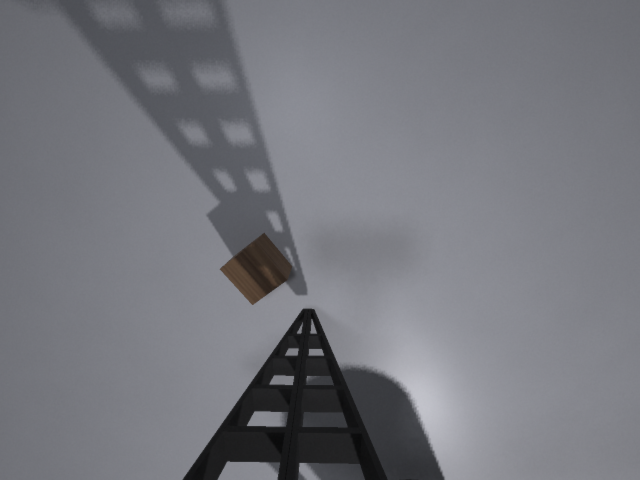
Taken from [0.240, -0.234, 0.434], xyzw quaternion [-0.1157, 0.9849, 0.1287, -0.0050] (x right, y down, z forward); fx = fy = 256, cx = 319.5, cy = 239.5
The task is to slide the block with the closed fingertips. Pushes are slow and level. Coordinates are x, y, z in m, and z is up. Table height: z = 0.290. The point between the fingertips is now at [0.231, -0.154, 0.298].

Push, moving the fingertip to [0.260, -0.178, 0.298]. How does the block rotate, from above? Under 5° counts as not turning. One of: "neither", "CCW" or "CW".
CCW

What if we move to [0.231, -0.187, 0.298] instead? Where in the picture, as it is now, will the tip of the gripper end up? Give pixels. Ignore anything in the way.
[321, 260]

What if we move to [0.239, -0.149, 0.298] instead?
[294, 316]
